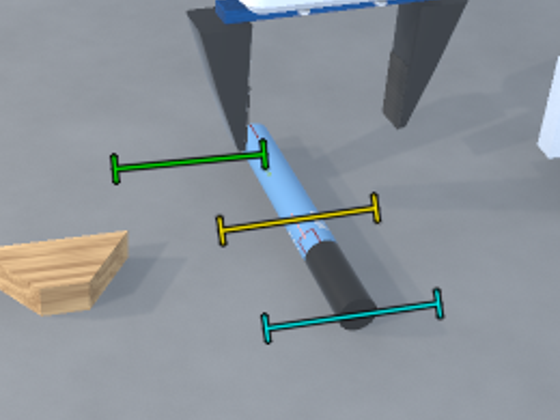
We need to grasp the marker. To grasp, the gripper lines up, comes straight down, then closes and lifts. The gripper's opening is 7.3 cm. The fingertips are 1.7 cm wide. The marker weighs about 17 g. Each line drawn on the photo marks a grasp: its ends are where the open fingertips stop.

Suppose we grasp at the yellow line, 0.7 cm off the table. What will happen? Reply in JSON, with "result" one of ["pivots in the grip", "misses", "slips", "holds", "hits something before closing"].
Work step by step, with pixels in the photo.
Open fingertips: [221, 230] and [375, 208]
Way in: clear.
The fingers overlap it by 0.9 cm from their tips.
Width at the pads: 1.5 cm
Once gripped, the pads press on it head-on.
Weight: about 17 g
Center of mass: [300, 216], 0.0 cm horizontally from the middle of where it's gripped
The pads can hold that.
Answer: {"result": "holds"}
